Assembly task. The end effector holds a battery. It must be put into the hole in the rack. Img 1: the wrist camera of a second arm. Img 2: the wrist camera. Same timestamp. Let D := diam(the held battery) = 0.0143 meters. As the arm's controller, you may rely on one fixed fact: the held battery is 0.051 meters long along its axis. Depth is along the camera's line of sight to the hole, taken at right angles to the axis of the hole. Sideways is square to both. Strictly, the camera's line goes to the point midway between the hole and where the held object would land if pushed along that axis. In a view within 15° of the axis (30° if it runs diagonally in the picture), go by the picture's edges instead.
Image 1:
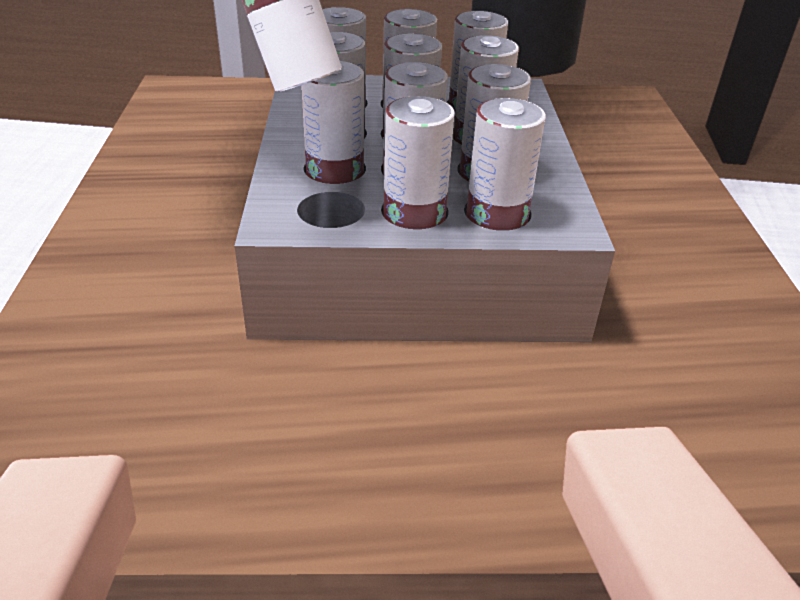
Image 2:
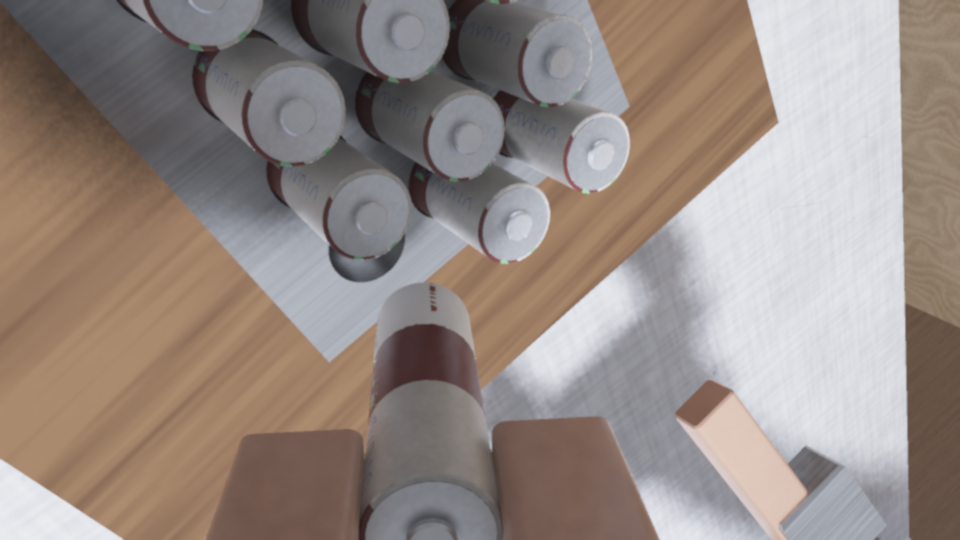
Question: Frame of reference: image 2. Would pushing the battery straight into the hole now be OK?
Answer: No. Tilt the battery's back end 16.4° up in the image and 21.3° farther from the camera, pivoting on its tip. Move the battery 3.5 mm up in the image and 1.6 mm farther from the camera. Then push it straight in.
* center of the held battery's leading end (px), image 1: (309, 80)
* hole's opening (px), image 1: (331, 209)
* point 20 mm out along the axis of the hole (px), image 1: (328, 128)
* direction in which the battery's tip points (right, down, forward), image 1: [0.31, 0.89, 0.34]
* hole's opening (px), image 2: (367, 244)
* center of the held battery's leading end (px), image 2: (423, 324)
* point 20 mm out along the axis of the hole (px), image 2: (416, 287)
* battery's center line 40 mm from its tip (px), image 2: (429, 476)
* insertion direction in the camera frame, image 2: [-0.51, -0.38, 0.77]
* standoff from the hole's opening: 29.8 mm
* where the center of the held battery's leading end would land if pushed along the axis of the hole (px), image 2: (349, 253)
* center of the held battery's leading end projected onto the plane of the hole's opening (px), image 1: (315, 206)
